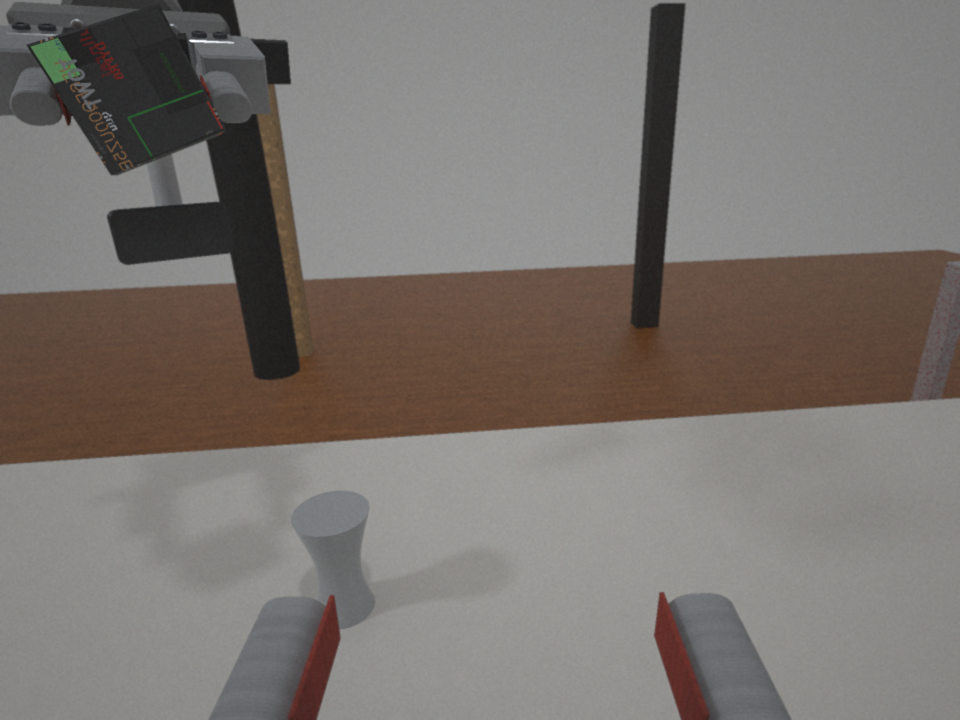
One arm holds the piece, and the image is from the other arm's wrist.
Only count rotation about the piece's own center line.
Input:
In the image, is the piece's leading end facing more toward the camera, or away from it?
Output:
toward
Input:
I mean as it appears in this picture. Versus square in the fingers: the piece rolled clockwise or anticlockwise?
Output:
anticlockwise
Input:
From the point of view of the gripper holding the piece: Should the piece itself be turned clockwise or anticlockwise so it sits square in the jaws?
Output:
anticlockwise
